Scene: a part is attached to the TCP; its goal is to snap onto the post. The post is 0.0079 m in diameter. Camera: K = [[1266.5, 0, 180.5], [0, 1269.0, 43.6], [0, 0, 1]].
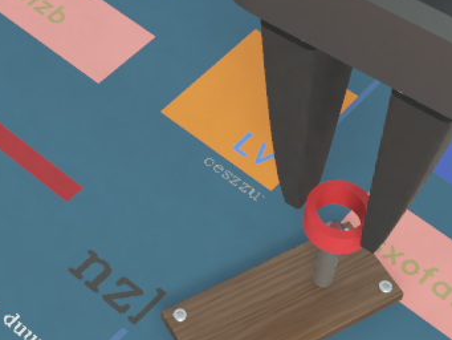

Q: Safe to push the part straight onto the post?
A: Yes. It's lined up and straight, so slide it straight on.

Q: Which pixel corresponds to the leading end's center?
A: (336, 224)

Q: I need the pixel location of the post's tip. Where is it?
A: (335, 226)

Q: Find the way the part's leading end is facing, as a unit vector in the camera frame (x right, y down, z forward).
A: [-0.06, 0.66, 0.75]

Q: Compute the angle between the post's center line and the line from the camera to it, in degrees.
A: 34°

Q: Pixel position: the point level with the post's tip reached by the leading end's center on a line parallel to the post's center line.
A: (335, 229)
